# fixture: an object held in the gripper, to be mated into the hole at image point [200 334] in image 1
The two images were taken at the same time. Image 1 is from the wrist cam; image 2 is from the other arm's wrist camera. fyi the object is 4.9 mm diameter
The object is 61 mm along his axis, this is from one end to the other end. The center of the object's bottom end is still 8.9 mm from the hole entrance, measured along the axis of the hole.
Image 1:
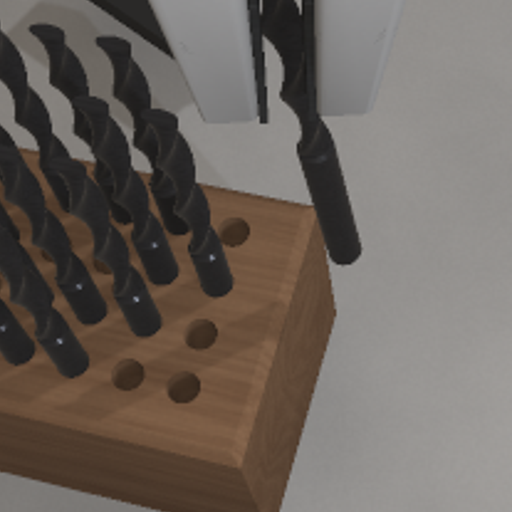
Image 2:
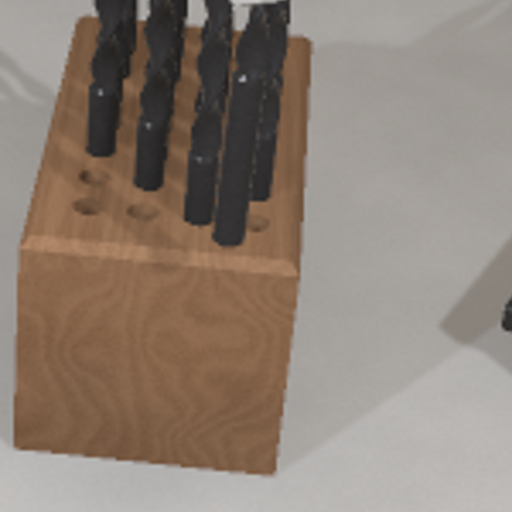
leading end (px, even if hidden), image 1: [345, 252]
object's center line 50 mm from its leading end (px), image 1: [282, 31]
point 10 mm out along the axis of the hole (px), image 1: [189, 306]
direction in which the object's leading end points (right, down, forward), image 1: [0.17, 0.38, 0.91]
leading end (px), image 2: [227, 241]
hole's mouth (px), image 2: [143, 211]
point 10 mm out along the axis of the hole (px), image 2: [147, 158]
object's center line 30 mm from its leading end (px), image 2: [251, 57]
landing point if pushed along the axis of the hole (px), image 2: [222, 290]
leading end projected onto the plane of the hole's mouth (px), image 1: [349, 278]

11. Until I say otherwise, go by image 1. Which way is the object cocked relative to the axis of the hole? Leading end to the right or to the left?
right

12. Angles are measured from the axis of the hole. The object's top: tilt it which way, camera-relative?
Toward the camera.

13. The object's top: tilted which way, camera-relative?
Away from the camera.

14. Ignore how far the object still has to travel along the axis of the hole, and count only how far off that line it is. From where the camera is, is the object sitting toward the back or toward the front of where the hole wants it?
back

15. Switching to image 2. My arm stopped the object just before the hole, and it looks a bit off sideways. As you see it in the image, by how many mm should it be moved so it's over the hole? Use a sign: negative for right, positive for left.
+13.4 mm

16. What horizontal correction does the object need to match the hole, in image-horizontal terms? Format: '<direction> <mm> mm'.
left 13.4 mm
